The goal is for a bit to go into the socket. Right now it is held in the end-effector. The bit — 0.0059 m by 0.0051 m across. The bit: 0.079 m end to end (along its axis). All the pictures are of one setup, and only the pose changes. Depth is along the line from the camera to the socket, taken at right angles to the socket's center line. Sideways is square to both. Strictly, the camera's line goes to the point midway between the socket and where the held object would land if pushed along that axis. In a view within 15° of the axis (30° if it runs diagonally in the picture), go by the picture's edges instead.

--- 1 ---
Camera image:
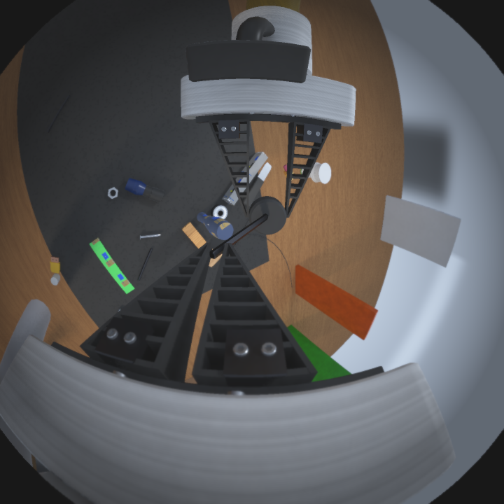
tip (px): [265, 217]
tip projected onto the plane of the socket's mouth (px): [265, 216]
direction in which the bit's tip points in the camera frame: [0.49, -0.45, 0.74]
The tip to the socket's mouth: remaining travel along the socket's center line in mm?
Hard to tell at this size: roughly 0 to 17 mm. A closer look would settle it.

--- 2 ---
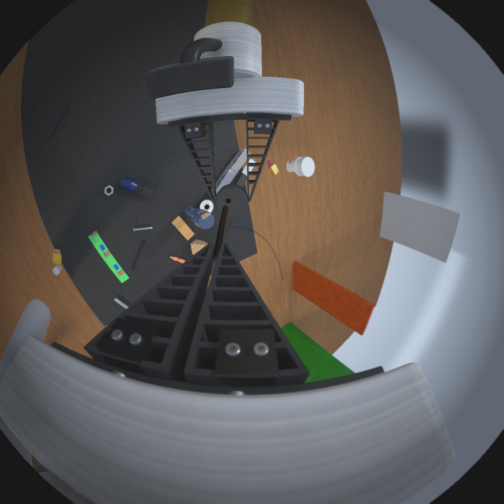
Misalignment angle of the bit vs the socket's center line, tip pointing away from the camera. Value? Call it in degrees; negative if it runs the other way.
-7
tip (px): [225, 207]
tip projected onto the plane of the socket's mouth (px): [228, 200]
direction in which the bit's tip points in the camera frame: [-0.04, -0.61, 0.79]
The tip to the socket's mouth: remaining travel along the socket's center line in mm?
Hard to tell at this size: roughly 22 to 45 mm. A closer look would settle it.

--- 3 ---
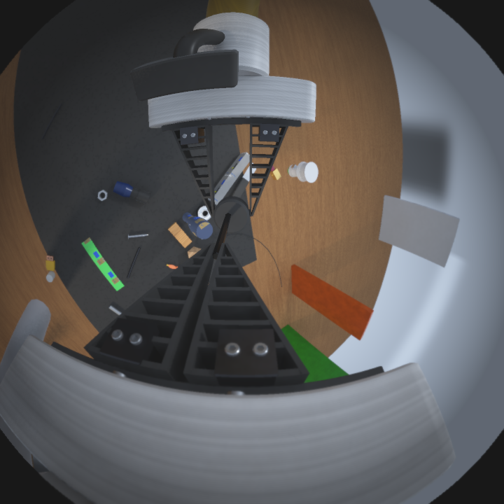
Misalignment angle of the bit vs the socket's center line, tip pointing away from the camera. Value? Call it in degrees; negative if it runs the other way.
0
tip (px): [228, 216]
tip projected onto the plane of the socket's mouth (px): [228, 215]
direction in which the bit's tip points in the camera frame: [-0.02, -0.49, 0.87]
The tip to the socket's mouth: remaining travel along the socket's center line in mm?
Hard to tell at this size: roughly 0 to 16 mm. A closer look would settle it.

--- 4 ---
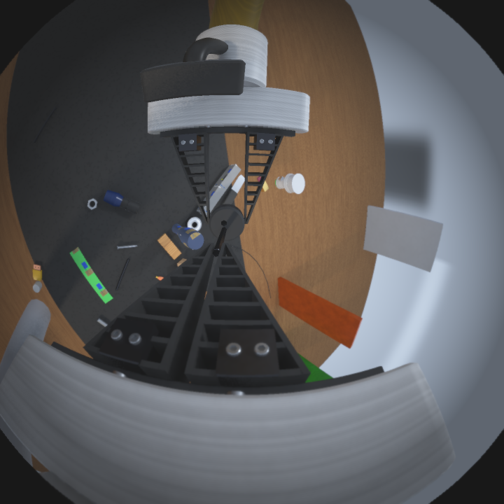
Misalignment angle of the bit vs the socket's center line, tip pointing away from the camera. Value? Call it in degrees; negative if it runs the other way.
8
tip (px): [224, 229]
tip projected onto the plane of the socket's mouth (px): [224, 229]
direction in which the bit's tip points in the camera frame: [-0.08, -0.30, 0.95]
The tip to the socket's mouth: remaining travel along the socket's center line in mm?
Hard to tell at this size: roughly 0 to 16 mm. A closer look would settle it.
